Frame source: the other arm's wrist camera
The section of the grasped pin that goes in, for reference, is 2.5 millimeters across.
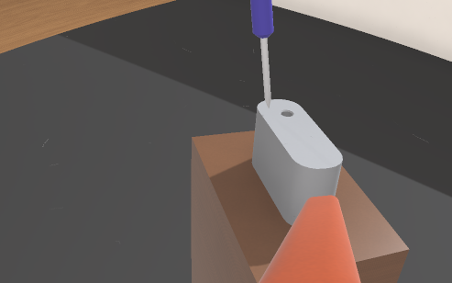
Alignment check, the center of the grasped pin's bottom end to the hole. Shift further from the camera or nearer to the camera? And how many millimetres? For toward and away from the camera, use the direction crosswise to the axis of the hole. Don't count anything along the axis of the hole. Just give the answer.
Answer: Further, 2.2 mm

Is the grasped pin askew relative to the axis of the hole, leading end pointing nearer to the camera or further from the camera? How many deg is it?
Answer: Further, 1 deg

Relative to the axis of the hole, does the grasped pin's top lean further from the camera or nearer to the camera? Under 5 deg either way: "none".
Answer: none

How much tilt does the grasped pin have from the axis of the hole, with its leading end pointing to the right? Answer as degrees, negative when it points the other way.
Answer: +9

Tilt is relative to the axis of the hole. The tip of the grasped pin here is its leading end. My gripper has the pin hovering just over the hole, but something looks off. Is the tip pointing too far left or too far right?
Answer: Too far right.
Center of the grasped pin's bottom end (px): [268, 108]
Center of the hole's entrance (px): [286, 113]
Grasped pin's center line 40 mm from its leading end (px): [261, 9]
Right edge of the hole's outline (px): [292, 113]
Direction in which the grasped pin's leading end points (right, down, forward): [0.05, 0.82, 0.57]
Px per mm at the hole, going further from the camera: 1.1
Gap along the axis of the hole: 2.4 mm
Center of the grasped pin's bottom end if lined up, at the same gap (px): [287, 107]
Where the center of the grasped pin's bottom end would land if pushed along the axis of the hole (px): [268, 113]
